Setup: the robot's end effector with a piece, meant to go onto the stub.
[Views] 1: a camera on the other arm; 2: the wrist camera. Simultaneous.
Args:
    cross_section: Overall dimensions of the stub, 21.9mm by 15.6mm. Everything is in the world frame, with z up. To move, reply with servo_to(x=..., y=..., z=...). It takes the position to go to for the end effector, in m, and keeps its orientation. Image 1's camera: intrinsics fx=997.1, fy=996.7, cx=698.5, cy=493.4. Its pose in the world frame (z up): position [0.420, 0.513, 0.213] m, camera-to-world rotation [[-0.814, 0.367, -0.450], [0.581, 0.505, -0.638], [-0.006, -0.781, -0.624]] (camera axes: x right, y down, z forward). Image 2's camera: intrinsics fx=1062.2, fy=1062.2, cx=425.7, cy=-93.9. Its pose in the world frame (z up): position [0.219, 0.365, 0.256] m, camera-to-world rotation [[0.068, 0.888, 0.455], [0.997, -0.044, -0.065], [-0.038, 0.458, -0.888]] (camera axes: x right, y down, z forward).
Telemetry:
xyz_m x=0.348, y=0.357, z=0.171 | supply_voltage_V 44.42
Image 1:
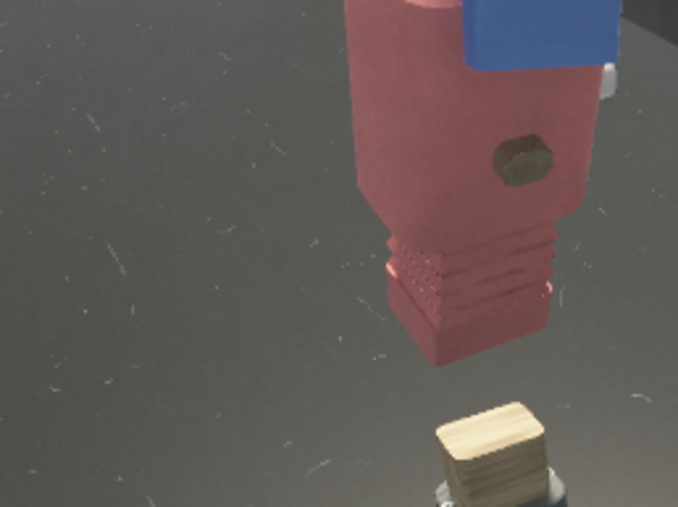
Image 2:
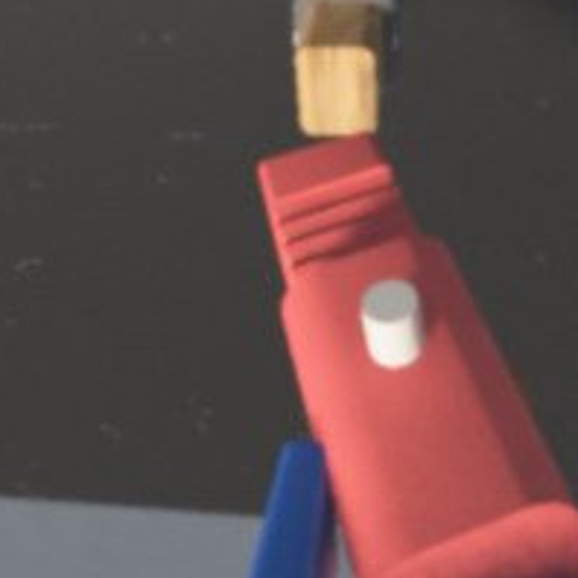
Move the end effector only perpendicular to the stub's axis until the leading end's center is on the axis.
servo_to(x=0.347, y=0.355, z=0.171)
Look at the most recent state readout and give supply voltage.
44.42 V
